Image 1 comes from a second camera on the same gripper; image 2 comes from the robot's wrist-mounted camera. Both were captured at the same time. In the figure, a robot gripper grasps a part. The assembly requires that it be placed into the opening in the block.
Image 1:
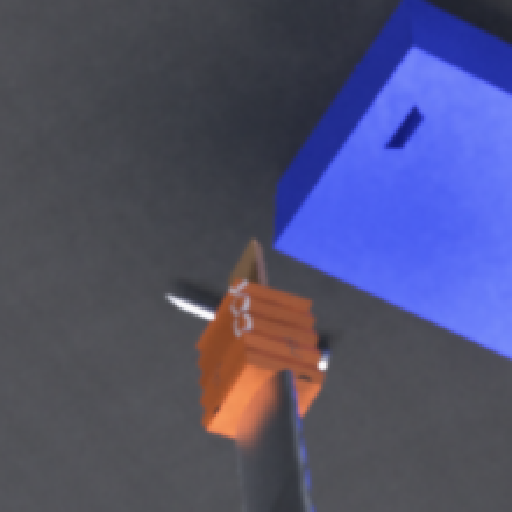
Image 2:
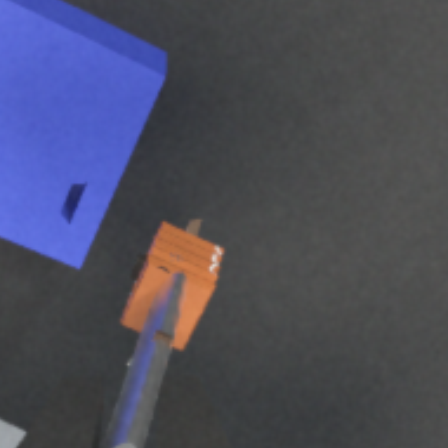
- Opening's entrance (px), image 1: (406, 130)
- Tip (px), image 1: (246, 259)
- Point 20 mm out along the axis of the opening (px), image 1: (413, 221)
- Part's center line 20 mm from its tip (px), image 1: (261, 381)
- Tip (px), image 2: (188, 236)
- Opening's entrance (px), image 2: (72, 201)
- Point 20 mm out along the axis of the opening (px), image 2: (61, 250)
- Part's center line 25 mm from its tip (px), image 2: (164, 312)
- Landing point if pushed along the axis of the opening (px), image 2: (186, 177)
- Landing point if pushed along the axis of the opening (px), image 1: (255, 146)
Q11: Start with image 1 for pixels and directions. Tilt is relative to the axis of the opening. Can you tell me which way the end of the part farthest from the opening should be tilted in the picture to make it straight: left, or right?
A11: Left
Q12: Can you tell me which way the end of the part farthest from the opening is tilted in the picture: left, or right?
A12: Right
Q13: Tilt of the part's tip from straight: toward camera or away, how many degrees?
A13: Toward, 1.8°
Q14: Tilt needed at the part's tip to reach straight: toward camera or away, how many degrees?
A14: Away, 1.8°
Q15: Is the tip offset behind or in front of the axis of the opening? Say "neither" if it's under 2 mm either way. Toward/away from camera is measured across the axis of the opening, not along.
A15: Behind
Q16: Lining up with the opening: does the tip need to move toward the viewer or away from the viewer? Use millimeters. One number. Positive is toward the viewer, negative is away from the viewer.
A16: +3
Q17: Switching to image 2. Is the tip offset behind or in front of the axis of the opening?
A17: In front
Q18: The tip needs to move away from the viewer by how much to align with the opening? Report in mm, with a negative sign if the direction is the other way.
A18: +7
